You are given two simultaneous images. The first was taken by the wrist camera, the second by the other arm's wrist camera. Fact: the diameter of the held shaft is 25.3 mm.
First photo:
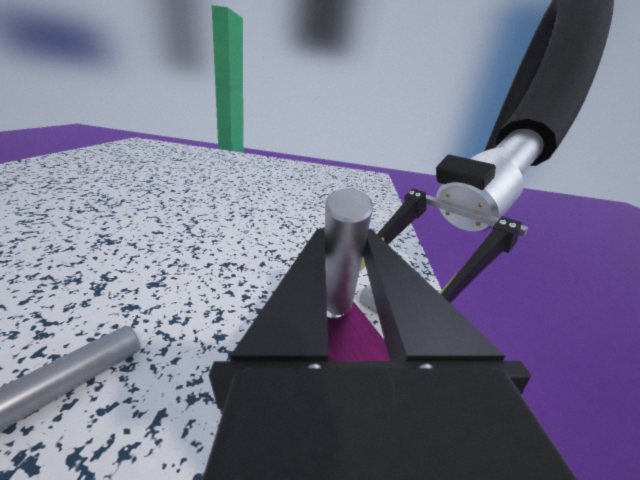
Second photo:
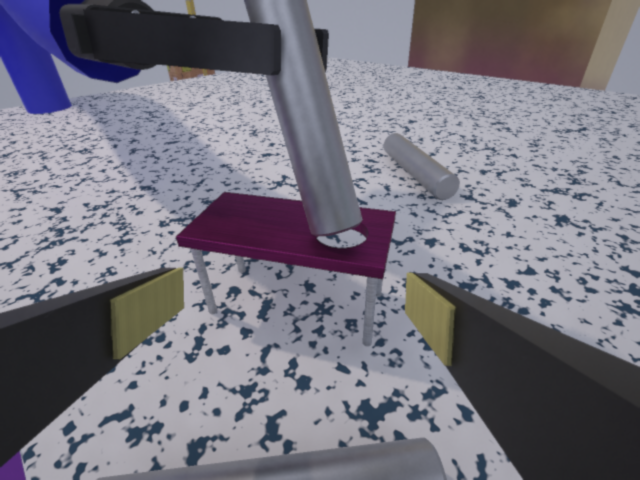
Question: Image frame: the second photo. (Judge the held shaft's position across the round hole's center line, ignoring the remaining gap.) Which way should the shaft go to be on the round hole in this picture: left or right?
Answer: right

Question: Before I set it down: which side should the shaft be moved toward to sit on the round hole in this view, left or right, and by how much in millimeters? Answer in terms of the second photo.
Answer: Right, 2 millimeters

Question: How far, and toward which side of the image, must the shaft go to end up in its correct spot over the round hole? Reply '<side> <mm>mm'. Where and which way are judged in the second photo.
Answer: right 2mm

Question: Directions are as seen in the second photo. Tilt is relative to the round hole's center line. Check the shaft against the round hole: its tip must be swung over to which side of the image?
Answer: Left

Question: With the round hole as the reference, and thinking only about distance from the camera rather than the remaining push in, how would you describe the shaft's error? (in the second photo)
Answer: Closer to the camera than the target

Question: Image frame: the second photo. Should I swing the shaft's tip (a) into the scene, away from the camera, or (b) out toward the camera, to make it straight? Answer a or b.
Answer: a
